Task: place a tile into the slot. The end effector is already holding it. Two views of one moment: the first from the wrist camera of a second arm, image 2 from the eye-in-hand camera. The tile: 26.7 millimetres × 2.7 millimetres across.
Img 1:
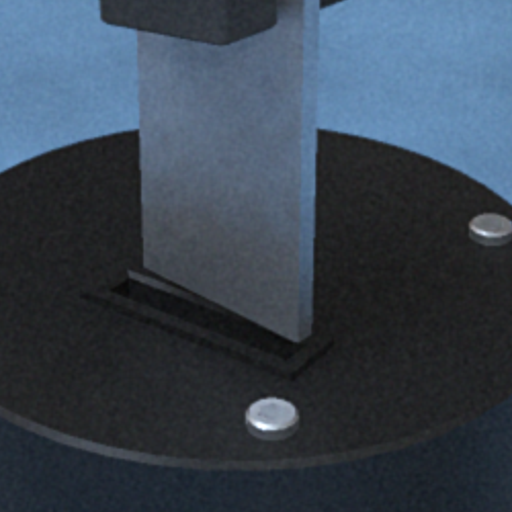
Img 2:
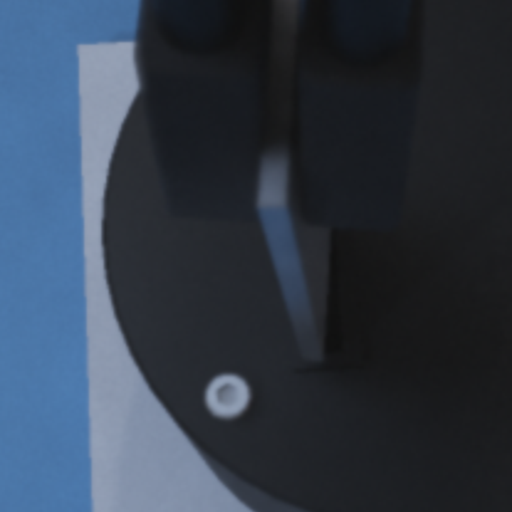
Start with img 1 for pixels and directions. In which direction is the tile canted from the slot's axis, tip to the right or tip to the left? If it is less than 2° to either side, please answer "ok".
ok
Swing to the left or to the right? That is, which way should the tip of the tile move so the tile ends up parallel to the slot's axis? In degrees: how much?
1° left
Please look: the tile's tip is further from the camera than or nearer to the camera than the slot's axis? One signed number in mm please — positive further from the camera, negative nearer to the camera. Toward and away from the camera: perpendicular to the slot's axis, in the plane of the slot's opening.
-2.2
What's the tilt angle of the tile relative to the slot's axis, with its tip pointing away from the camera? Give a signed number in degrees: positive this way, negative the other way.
1
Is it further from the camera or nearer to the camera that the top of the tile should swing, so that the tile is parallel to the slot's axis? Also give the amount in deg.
1° further
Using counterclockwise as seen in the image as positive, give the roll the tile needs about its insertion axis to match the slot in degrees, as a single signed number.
7
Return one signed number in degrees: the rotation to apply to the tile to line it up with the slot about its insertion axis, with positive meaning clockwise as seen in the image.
-7
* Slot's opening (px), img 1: x=204, y=313
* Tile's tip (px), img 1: x=225, y=300
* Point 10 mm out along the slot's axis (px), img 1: x=204, y=247
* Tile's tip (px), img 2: x=318, y=266
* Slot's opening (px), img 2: x=320, y=251
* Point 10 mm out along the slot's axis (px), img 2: x=316, y=224
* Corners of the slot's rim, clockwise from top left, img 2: x=297, y=157, x=329, y=155, x=343, y=348, x=310, y=350
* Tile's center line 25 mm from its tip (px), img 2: x=305, y=194
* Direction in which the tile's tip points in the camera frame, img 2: [0.01, 0.18, 0.98]
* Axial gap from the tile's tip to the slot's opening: 3.3 mm
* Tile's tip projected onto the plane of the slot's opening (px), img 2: x=319, y=274
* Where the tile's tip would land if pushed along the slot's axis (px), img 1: x=225, y=322
